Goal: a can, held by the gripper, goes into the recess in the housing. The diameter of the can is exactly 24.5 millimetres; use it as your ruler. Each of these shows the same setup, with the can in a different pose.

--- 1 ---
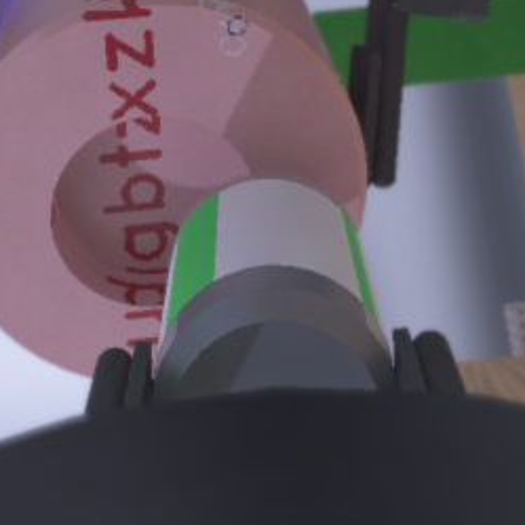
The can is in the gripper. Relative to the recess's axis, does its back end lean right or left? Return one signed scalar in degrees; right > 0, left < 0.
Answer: -5

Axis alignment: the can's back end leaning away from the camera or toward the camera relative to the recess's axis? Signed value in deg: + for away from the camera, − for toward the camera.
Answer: -8
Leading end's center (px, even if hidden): [267, 258]
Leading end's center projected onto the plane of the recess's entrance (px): [262, 229]

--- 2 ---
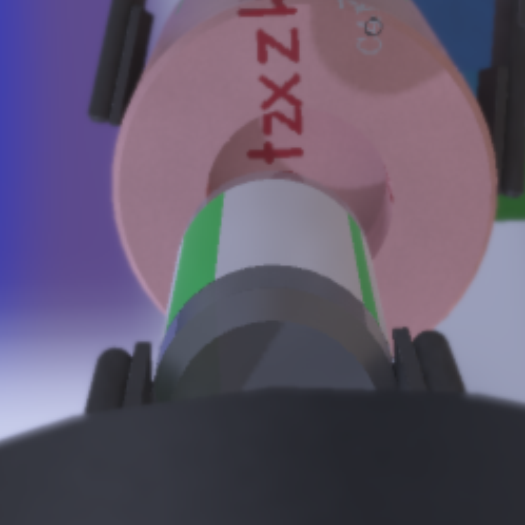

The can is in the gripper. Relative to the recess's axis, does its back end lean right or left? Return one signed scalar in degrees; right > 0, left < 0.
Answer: 0

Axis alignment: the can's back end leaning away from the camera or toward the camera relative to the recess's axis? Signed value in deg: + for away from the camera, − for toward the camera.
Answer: 0
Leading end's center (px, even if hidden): [274, 258]
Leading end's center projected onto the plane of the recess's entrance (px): [273, 201]

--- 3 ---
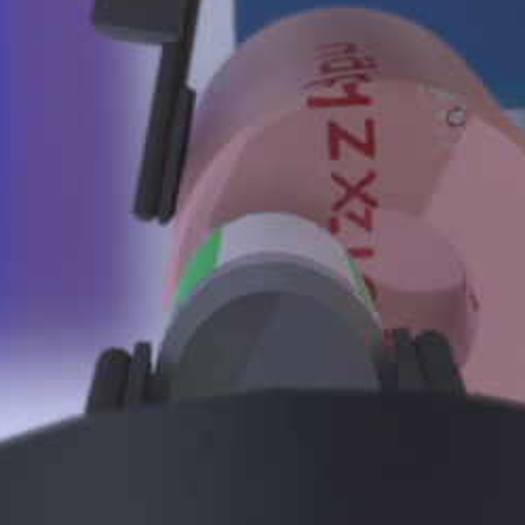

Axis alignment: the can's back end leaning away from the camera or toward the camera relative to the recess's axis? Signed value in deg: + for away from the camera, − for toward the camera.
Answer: -15
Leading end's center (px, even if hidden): [271, 309]
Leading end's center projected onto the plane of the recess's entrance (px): [270, 297]

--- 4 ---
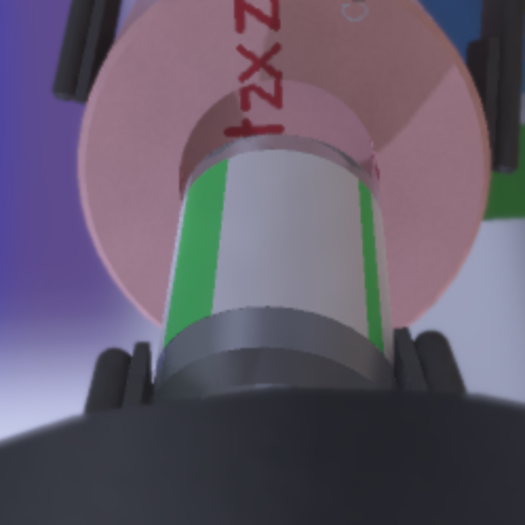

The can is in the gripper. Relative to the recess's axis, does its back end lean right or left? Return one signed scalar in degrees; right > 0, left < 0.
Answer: -6

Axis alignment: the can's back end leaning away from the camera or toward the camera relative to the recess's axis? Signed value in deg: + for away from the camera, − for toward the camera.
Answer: 23
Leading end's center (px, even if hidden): [281, 196]
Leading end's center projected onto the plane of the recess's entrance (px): [278, 164]
